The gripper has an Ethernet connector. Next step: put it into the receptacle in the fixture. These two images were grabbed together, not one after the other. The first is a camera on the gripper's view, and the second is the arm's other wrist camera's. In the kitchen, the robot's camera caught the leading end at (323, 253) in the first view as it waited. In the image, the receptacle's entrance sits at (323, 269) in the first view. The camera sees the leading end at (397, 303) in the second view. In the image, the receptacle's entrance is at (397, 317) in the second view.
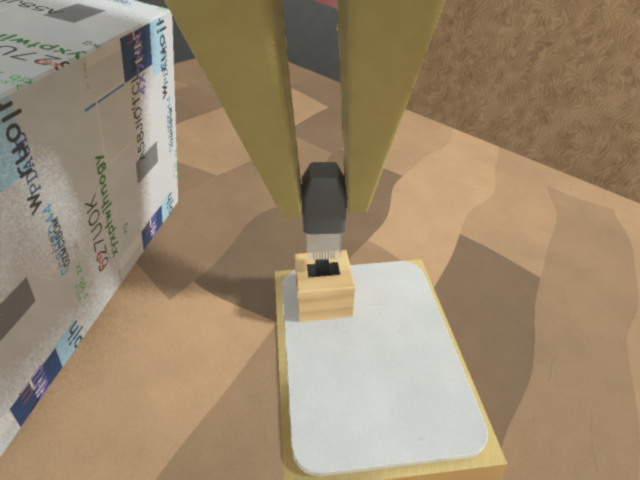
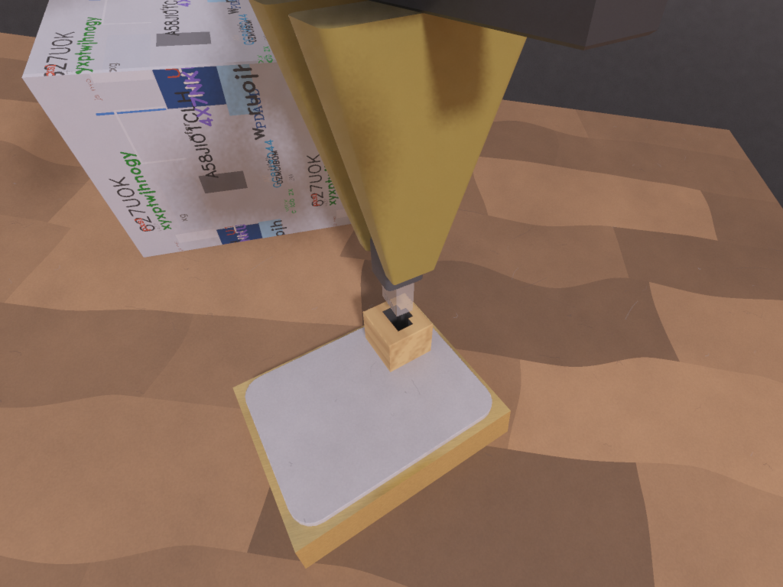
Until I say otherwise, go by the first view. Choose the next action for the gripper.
Turn the Ethernet connector 4° anticlockwise, as seen from its rear end. Then guide it straight in.
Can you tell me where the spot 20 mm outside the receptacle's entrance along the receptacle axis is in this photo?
(323, 228)
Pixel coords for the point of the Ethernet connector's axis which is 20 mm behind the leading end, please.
(323, 208)
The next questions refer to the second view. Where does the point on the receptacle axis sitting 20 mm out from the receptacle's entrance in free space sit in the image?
(397, 281)
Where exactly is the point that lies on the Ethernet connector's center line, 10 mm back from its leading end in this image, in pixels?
(397, 284)
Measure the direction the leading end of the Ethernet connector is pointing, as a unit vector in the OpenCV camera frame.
[0.02, 0.69, 0.72]
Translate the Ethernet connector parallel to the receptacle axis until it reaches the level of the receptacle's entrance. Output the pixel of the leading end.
(397, 317)
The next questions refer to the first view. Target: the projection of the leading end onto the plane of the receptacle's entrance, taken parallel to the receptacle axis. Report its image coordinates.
(323, 269)
